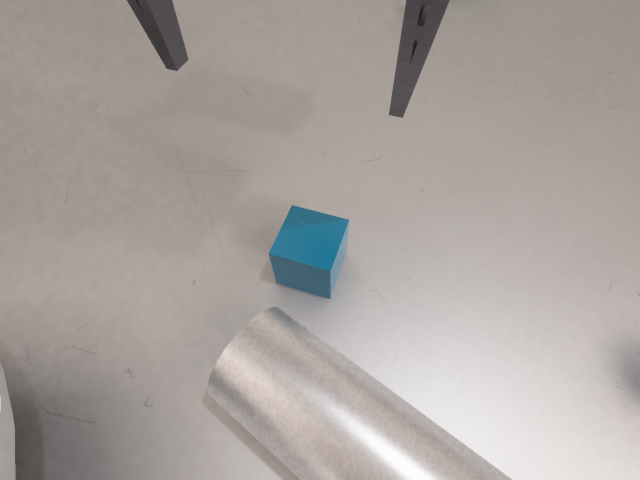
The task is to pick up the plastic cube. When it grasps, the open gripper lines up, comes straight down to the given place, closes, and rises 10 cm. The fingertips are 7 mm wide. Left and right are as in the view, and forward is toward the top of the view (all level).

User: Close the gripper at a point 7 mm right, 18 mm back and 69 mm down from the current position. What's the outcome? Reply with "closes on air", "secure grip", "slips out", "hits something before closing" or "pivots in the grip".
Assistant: secure grip
